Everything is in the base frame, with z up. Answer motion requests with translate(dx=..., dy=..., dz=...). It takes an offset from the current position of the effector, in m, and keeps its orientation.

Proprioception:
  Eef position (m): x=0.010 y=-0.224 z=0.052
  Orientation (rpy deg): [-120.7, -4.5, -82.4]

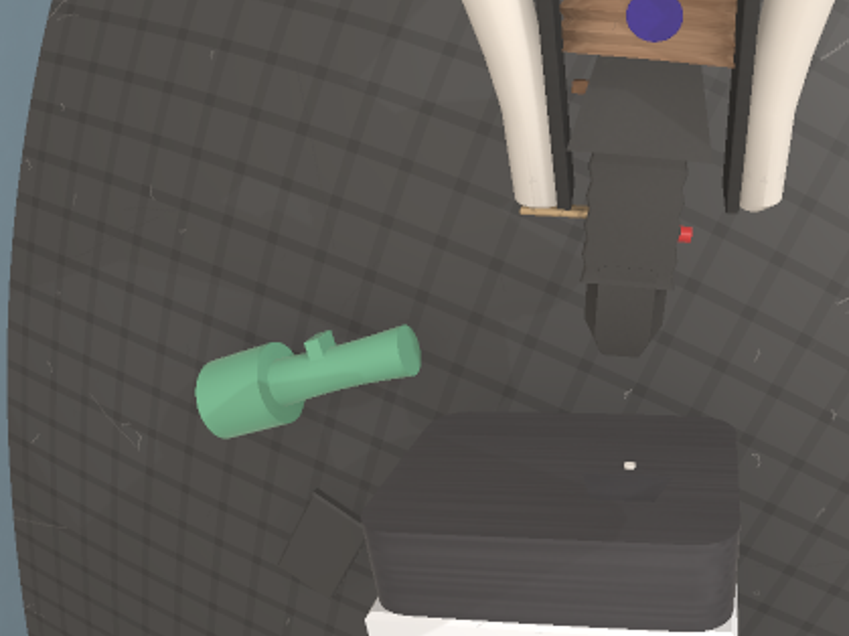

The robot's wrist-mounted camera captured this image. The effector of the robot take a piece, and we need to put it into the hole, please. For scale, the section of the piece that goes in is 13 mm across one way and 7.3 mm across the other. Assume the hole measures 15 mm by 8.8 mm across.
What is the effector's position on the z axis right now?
0.052 m
